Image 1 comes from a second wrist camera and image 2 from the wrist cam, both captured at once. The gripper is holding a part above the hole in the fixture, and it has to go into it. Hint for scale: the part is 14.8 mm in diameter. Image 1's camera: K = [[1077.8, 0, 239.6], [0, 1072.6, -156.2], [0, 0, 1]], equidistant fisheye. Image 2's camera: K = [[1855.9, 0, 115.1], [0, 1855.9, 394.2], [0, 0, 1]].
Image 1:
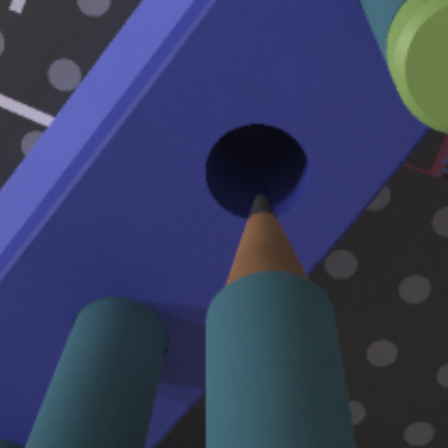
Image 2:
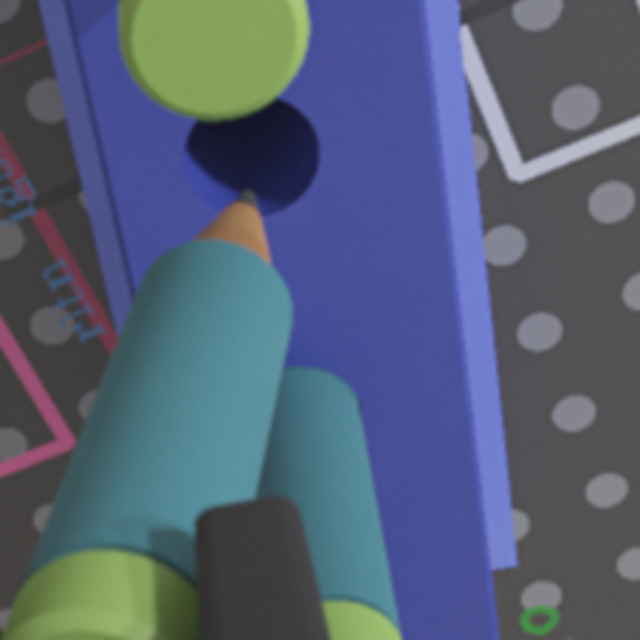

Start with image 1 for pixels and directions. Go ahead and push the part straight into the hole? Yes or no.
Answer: No. Tilt the part's tail end 3.7° left and 10.2° towards the camera, pivoting on its leading end. Move the part 0.7 mm left and 0.6 mm towards the camera. Then guide it straight in.
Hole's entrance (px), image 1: (257, 172)
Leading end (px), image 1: (260, 199)
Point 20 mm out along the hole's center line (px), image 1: (254, 223)
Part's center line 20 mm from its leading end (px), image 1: (267, 282)
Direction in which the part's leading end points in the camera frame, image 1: [-0.02, -0.21, 0.98]
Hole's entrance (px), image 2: (251, 157)
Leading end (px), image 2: (248, 197)
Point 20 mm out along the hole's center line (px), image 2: (262, 244)
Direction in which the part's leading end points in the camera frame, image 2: [0.18, -0.47, 0.86]
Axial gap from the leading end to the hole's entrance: 9.4 mm
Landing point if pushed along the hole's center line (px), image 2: (243, 157)
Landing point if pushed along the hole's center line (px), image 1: (261, 176)
